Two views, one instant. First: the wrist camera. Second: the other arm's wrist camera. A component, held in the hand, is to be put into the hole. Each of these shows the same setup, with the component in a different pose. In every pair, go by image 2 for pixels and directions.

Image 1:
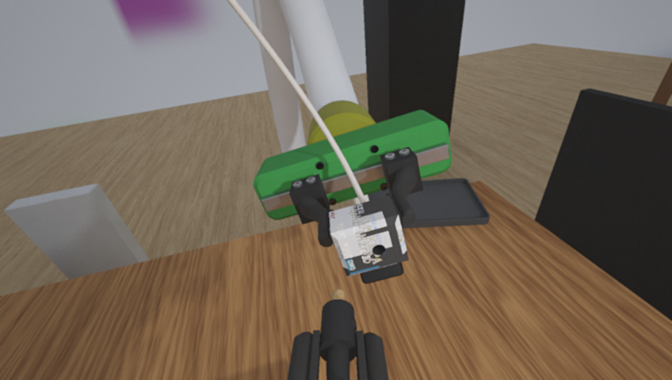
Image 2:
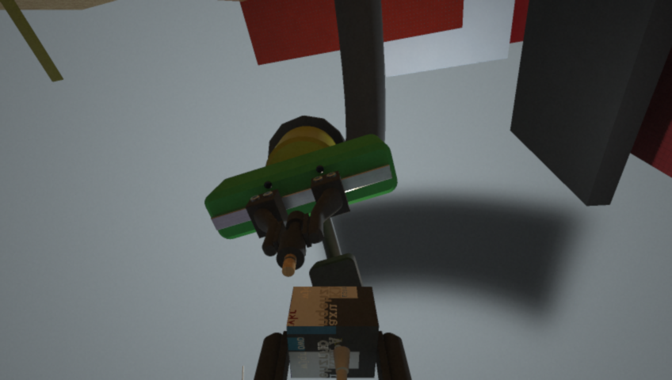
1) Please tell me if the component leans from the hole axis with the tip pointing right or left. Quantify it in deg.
right, 2 degrees
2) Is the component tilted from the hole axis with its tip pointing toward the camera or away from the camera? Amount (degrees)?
toward, 3 degrees
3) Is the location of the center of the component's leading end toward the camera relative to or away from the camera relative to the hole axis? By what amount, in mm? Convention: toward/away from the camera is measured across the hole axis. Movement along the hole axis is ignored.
toward, 6 mm
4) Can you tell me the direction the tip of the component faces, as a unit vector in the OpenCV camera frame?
[0.04, 0.36, -0.93]
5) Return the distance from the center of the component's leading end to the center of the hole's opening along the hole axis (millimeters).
9 mm

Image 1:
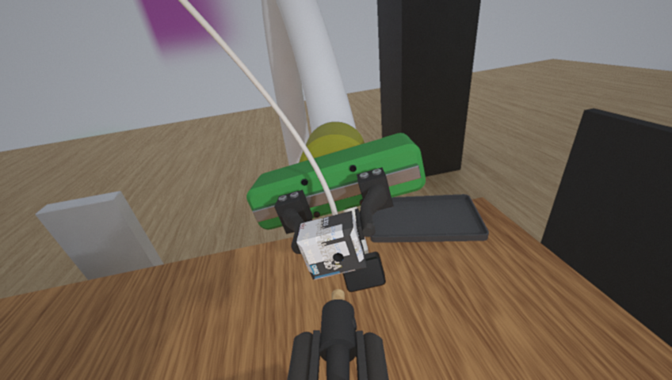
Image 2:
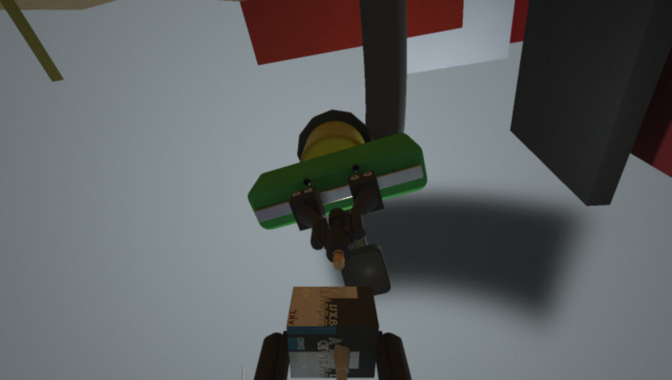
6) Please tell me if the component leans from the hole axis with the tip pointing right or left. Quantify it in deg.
0 degrees
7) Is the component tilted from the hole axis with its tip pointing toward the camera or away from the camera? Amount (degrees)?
0 degrees
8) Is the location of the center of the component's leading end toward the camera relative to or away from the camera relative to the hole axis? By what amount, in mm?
0 mm
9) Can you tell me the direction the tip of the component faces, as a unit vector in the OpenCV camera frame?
[0.00, 0.41, -0.91]
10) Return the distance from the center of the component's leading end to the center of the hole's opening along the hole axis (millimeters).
23 mm

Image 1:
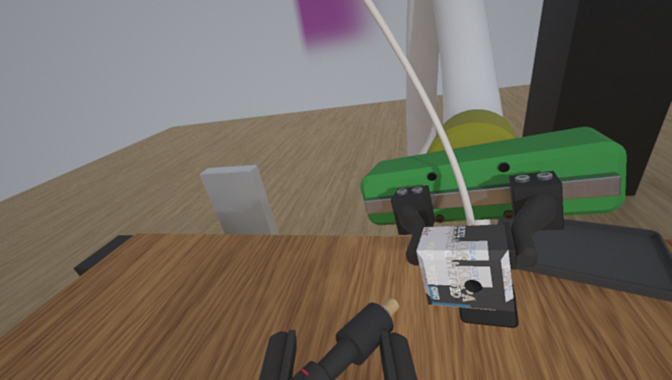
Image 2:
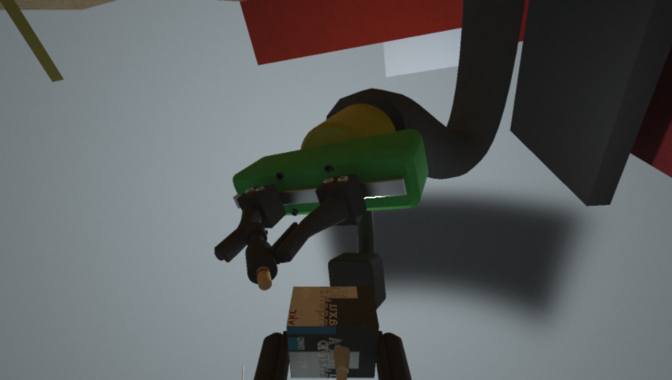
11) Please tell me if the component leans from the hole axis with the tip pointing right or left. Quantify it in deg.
right, 18 degrees
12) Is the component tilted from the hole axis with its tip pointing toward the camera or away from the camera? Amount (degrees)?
toward, 8 degrees
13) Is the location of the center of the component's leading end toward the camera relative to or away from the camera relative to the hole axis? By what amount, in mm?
toward, 3 mm
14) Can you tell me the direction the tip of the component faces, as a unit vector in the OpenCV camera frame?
[0.32, 0.31, -0.89]
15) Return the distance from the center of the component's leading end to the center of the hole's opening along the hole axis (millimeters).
3 mm

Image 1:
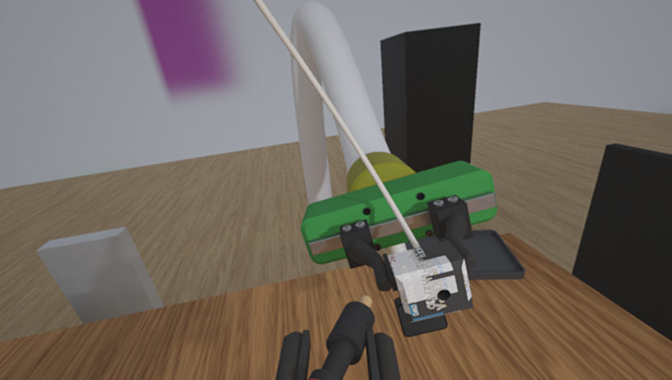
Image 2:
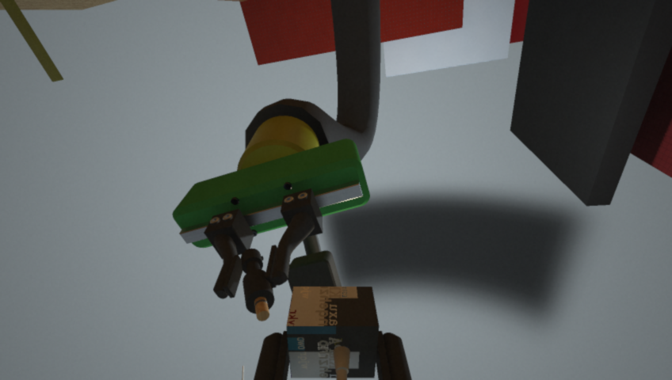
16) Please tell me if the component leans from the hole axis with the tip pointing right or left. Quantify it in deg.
right, 20 degrees
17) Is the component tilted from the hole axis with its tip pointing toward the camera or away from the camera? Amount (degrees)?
toward, 8 degrees
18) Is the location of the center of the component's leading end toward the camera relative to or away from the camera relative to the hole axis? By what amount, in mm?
away, 12 mm
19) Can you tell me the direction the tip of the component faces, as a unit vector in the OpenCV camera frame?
[0.36, 0.30, -0.88]
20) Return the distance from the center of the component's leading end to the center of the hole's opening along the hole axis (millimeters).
3 mm

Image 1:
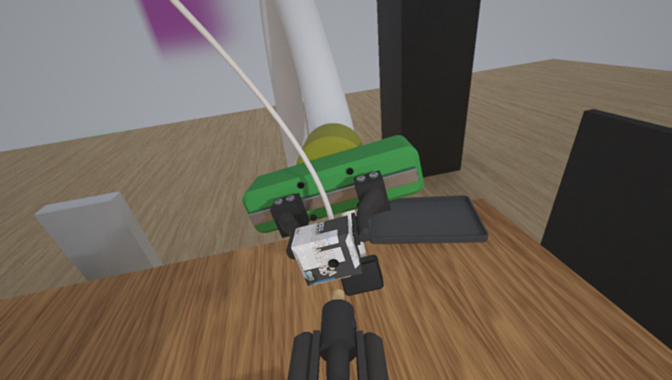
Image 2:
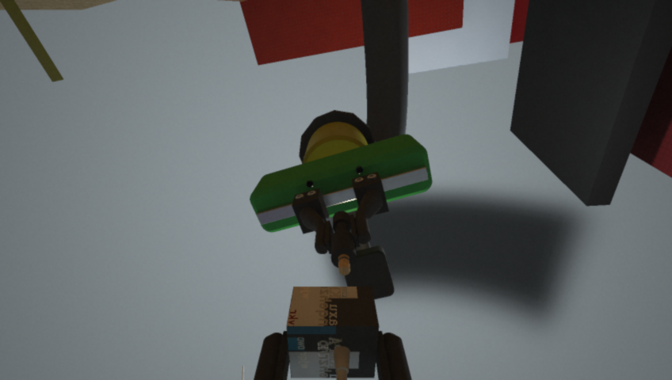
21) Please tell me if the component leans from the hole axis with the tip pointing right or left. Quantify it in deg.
0 degrees
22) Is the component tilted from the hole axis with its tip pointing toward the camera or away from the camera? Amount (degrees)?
0 degrees
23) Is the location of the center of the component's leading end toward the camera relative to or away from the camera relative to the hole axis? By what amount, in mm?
0 mm
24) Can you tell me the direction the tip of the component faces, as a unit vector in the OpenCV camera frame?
[0.00, 0.41, -0.91]
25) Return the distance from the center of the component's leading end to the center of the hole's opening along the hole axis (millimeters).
20 mm

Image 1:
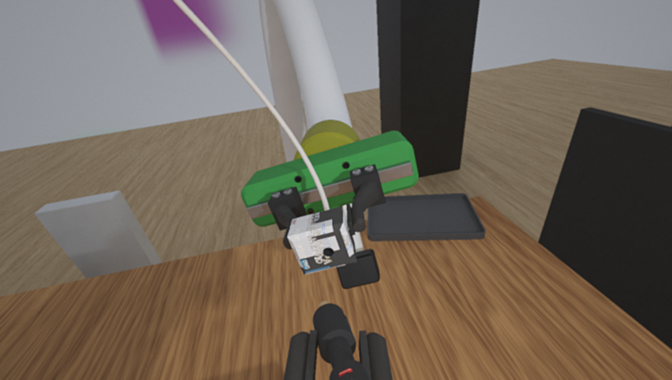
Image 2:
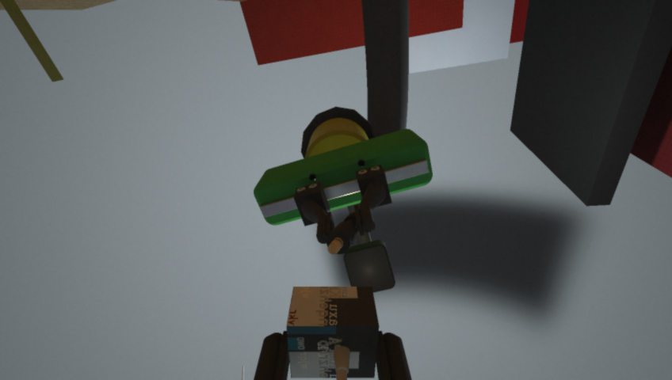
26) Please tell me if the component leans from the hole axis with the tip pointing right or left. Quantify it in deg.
left, 16 degrees
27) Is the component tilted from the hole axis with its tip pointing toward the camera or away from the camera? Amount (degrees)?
toward, 13 degrees
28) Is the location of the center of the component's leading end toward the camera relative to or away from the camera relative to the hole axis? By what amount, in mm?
toward, 6 mm
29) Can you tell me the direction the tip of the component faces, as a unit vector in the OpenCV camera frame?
[-0.28, 0.19, -0.94]
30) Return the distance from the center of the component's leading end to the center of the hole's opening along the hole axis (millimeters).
26 mm
